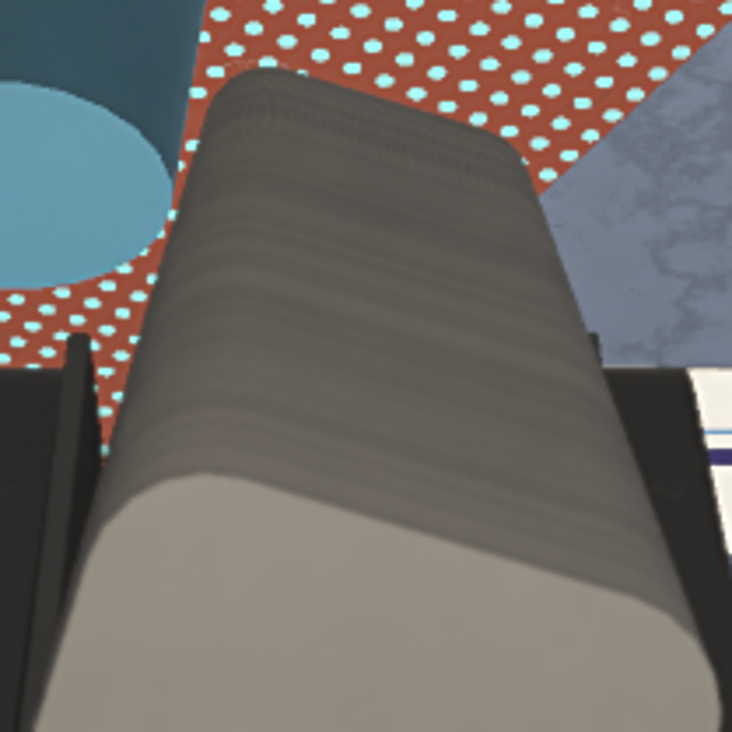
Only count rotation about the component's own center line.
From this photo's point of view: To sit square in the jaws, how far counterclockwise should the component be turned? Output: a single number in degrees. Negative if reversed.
17

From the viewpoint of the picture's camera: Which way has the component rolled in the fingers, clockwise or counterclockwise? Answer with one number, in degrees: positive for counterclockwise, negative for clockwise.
-17
